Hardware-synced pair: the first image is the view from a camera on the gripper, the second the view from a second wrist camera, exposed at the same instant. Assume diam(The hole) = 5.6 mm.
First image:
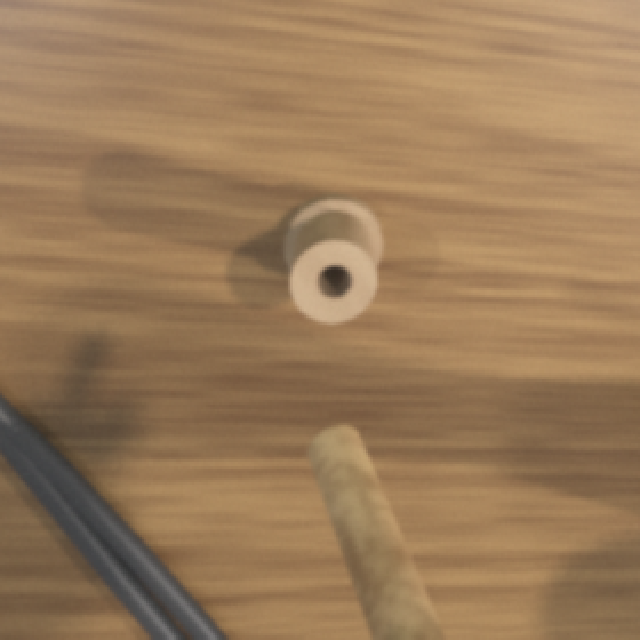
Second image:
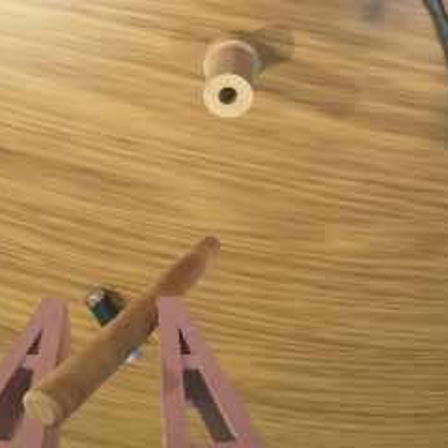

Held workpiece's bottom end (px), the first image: [331, 441]
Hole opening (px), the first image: [334, 282]
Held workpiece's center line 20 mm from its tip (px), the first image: [396, 608]
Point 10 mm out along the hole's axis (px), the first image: [334, 302]
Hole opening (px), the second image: [228, 96]
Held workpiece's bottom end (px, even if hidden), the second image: [209, 246]
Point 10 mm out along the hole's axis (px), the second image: [226, 113]
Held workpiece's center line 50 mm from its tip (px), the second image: [64, 390]
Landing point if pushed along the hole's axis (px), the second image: [228, 103]
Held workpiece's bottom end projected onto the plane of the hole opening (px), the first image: [332, 268]
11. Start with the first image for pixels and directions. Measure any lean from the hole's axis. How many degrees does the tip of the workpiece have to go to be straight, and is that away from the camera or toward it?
18°, away from the camera
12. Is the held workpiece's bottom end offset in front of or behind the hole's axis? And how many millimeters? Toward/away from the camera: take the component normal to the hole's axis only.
In front, 2.3 mm
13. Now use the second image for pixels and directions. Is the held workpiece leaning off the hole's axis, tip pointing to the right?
Yes
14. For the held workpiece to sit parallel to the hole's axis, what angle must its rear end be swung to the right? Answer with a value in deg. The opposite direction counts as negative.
16
